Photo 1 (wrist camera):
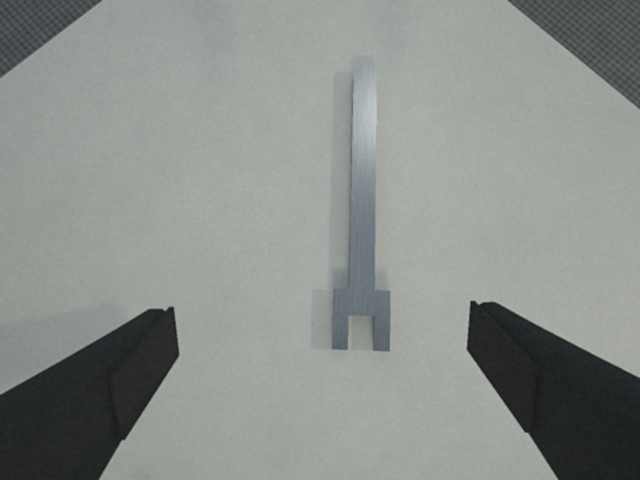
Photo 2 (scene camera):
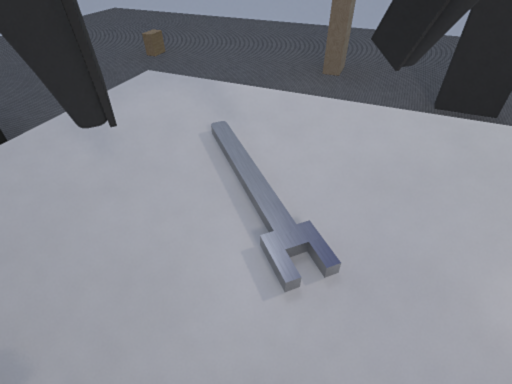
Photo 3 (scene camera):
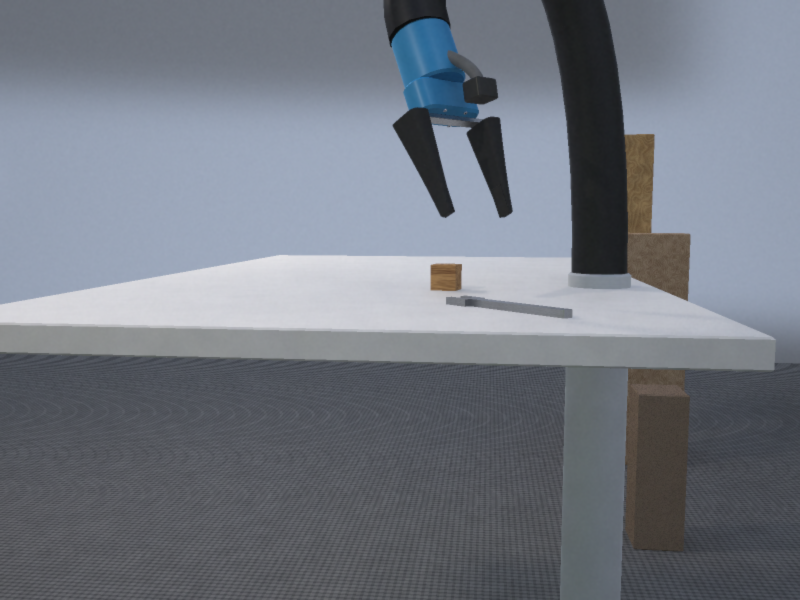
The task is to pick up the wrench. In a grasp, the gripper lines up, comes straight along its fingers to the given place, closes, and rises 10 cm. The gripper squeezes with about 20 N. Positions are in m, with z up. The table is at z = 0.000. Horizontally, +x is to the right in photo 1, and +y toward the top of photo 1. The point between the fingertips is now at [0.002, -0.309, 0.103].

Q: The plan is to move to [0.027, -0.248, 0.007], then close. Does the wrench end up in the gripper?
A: Yes

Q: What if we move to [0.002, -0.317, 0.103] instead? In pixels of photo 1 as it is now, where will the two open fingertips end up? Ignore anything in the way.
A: [175, 357] and [469, 351]

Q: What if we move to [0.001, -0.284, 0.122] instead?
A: [156, 241] and [483, 235]
